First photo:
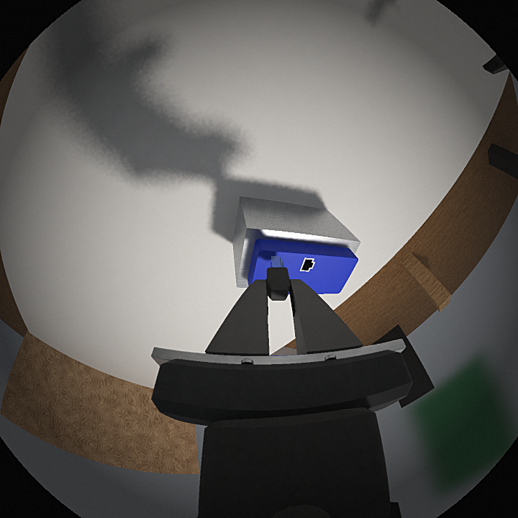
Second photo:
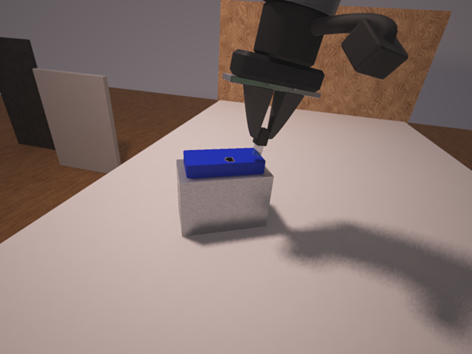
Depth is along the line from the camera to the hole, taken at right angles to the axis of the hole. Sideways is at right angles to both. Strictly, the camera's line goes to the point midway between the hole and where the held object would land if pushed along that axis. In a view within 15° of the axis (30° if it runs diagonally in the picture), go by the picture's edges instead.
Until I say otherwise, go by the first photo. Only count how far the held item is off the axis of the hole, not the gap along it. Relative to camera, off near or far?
Near
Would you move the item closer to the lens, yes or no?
No
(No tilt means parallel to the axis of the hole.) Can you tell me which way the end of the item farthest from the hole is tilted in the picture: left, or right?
Left
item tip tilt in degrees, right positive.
7
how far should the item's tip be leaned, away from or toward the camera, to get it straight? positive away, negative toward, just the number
-5°
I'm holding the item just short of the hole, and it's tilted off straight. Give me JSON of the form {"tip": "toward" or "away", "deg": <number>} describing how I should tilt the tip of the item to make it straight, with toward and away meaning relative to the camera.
{"tip": "toward", "deg": 5}
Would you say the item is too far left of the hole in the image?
Yes
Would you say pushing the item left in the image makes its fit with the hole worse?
Yes
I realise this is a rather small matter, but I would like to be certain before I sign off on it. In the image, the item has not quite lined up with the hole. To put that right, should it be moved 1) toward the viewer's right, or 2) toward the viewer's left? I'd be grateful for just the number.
1
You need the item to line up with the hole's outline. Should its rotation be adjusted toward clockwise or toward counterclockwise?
It should be adjusted toward clockwise.
